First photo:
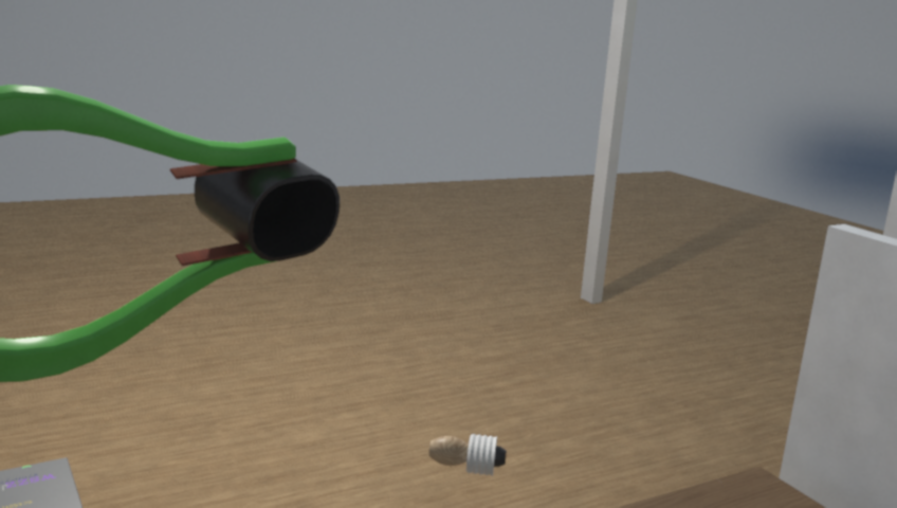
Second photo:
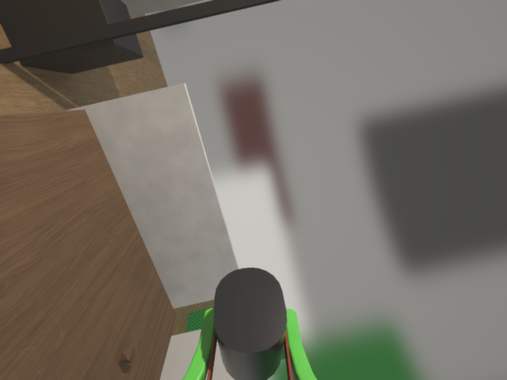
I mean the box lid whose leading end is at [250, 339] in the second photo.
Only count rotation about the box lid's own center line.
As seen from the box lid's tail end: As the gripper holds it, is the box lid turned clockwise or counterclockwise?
Counterclockwise
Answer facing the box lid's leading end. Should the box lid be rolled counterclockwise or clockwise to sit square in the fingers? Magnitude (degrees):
Counterclockwise, 5.6 degrees
